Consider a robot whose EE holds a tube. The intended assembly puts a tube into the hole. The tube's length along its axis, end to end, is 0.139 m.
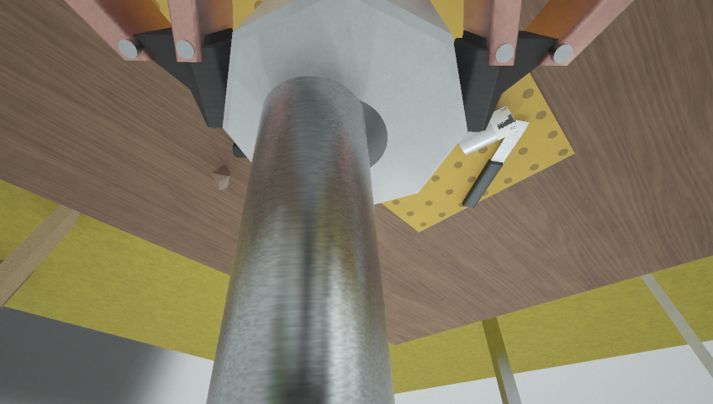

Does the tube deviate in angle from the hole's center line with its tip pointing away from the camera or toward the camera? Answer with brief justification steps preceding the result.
If it were straight, the tube would be seen about 32° from end-on
It's seen about 41° from end-on
Its back end leans 41 - 32 = 9° away from the camera, so its tip points toward the camera
Answer: Toward
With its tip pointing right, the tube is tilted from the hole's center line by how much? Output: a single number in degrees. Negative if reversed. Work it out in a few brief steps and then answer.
Tip at (314, 122)
50 mm back along its center line: (306, 342)
If it were straight, that would be at (269, 325)
The difference has a component of 37.0 px right
At about 7.12 px/mm, that's 37.0 / 7.12 = 5.2 mm
Its back end leans asin(5.2 / 50) = 6° that way, so its tip points left
Answer: -6
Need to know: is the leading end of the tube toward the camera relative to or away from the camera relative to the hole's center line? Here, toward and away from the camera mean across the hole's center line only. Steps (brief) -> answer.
Tip at (314, 122), hole at (341, 139)
Gap along the axis ≈ 6.6 mm
Pushed straight in, it lands at (317, 109)
Its miss has a component of 26.1 px toward the camera
Scale that way ≈ 3.17 px/mm
Offset = 26.1 / 3.17 = 8.2 mm
Answer: Toward
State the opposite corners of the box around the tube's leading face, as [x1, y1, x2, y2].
[261, 76, 364, 156]
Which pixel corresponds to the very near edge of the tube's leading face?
(319, 76)
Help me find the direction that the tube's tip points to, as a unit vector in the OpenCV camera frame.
[-0.06, -0.83, 0.56]
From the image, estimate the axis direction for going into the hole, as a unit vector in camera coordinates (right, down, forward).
[0.02, -0.72, 0.70]
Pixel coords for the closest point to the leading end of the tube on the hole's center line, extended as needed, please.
(340, 153)
